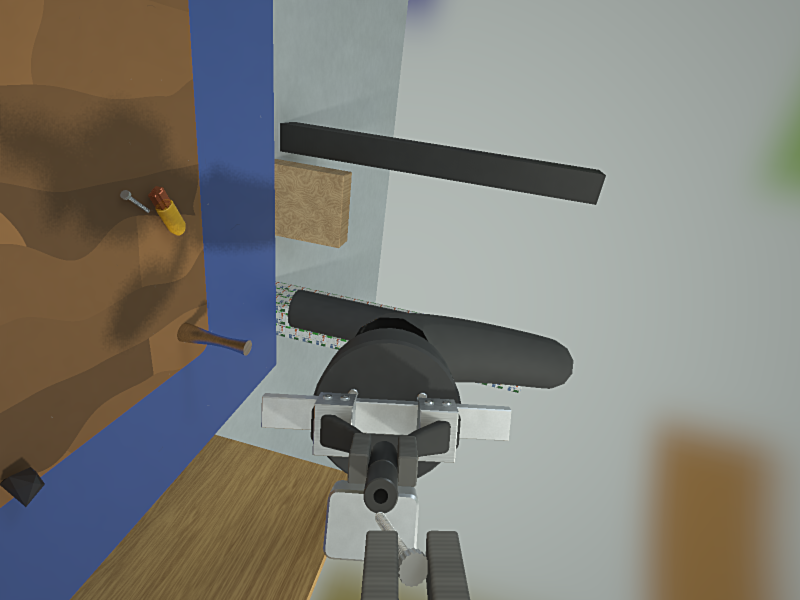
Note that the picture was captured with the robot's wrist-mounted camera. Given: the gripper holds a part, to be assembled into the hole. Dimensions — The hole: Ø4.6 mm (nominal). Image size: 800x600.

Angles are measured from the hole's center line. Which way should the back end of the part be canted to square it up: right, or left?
It should be canted left.
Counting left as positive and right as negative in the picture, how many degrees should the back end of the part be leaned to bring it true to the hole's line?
18°
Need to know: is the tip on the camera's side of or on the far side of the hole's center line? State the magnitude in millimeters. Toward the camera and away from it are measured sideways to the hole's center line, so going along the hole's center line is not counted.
0.5 mm to the far side
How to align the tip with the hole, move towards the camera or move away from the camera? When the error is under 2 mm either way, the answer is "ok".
ok
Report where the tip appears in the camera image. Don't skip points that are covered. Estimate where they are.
x=379, y=516
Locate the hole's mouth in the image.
x=380, y=496
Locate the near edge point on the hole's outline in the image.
x=381, y=488
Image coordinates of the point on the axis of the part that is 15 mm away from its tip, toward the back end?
x=396, y=543
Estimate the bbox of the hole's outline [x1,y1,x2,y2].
[373, 488, 388, 503]
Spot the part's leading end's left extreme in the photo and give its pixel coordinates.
x=374, y=517
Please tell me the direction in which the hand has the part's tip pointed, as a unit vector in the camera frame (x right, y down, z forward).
[-0.32, 0.05, 0.94]
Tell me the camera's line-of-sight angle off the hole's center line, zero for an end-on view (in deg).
20
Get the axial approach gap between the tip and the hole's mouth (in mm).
13.9
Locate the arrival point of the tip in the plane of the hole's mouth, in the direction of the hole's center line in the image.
x=381, y=497
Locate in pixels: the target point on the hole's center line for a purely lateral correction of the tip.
x=379, y=515
